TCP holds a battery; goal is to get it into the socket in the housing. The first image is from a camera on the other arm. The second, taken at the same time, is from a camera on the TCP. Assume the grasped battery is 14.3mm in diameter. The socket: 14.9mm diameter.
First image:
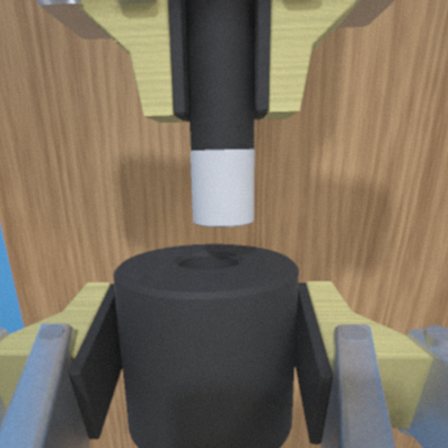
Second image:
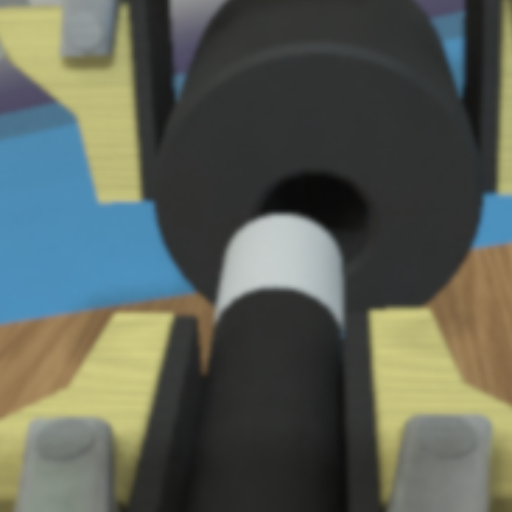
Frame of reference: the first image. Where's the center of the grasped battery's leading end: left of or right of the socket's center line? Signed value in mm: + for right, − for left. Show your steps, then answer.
Tip at (223, 222), socket at (208, 259)
Gap along the axis ≈ 9.1 mm
Pushed straight in, it lands at (223, 259)
Its miss has a component of 15.4 px right
Scale that way ≈ 4.11 px/mm
Offset = 15.4 / 4.11 = 3.7 mm
Final answer: 3.7

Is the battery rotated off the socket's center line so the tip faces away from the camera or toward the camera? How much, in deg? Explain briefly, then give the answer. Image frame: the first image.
If it were straight, the battery would be seen about 80° from end-on
It's seen about 80° from end-on
Its rear end leans 80 - 80 = 0°
Final answer: 0°
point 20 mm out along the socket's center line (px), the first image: (206, 175)
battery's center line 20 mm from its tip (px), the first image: (222, 132)
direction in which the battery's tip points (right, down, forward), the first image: [0.03, 0.96, 0.28]
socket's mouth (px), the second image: (314, 228)
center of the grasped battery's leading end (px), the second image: (283, 265)
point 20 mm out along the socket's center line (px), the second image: (312, 312)
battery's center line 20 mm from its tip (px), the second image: (276, 361)
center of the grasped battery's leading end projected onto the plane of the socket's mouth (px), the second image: (286, 230)

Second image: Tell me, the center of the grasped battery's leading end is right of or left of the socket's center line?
left

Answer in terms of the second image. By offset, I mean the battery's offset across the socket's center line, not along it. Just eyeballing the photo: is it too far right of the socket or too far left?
It's too far left.

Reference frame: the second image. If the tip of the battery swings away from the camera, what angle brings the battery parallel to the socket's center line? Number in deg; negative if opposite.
0
